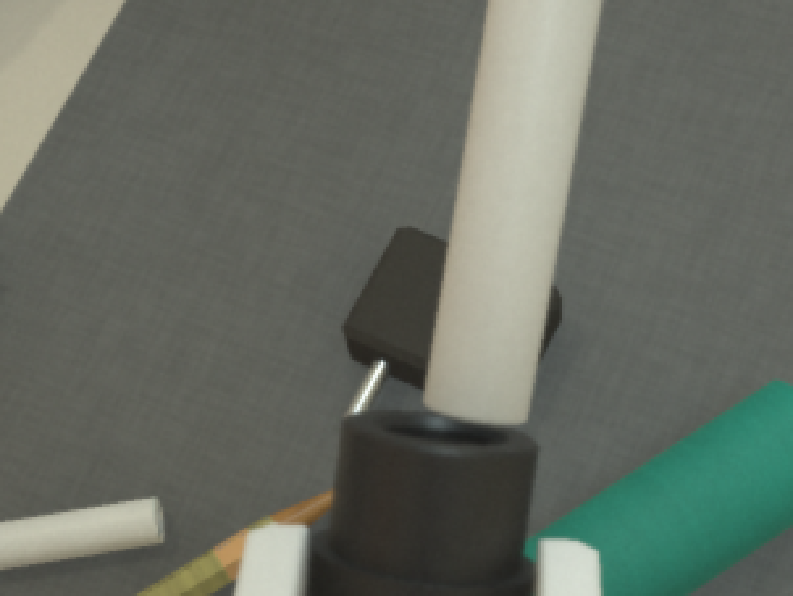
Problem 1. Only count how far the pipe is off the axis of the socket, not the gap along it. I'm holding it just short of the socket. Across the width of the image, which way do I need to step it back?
To the left.

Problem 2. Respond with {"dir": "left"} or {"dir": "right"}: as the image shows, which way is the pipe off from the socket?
{"dir": "right"}

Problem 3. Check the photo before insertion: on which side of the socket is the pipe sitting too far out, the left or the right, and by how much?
The right, 2.8 mm

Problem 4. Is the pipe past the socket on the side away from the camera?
Yes

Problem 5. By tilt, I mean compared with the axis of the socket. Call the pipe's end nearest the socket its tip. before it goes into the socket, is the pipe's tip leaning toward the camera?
no

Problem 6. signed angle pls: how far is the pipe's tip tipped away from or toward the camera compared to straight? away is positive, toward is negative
+2°

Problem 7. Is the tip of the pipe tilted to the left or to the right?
The tip is tilted to the left.
